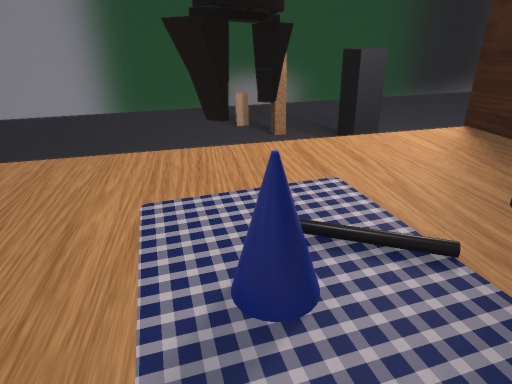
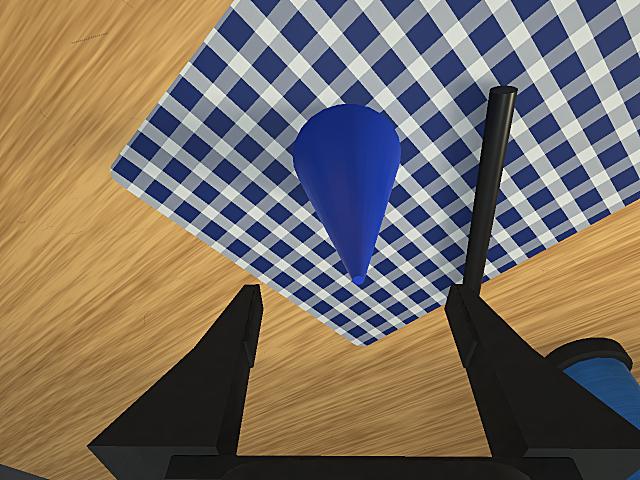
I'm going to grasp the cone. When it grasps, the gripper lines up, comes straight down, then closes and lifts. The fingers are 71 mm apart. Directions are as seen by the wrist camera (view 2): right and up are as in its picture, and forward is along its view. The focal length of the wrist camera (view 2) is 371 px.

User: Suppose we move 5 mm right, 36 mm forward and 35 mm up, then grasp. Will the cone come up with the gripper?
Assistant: No

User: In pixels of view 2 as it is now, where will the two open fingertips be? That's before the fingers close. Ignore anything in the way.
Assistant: (283, 211) and (431, 210)
